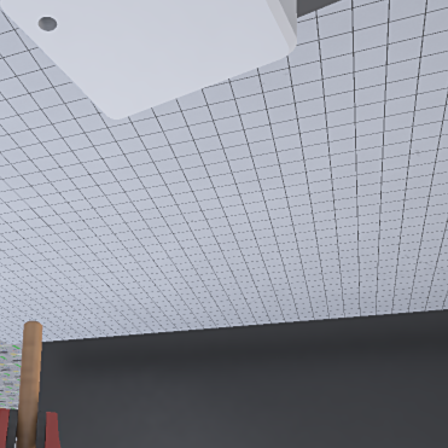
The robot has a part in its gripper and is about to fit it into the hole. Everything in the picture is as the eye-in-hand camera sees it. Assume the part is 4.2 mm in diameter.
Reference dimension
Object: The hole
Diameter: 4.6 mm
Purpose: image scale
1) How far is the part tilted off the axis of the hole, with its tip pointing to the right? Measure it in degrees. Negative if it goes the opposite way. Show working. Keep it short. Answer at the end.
Tip at (33, 322)
20 mm back along its center line: (27, 412)
If it were straight, that would be at (27, 412)
The difference has a component of 0.1 px to the right
At about 4.71 px/mm, that's 0.1 / 4.71 = 0.0 mm
Its tail end leans asin(0.0 / 20) = 0° that way
Answer: 0
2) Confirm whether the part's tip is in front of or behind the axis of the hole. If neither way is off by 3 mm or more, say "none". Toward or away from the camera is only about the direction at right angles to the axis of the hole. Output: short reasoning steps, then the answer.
Tip at (33, 322), hole at (47, 24)
Gap along the axis ≈ 74.2 mm
Pushed straight in, it lands at (52, 27)
Its miss has a component of 3.0 px away from the viewer
Scale that way ≈ 3.16 px/mm
Offset = 3.0 / 3.16 = 0.9 mm
Answer: none
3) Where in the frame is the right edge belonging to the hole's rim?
(57, 24)
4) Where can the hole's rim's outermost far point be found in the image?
(47, 31)
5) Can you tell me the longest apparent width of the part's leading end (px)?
14 px
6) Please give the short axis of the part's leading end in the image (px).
4 px
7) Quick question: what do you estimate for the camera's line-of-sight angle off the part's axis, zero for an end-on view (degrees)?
72°
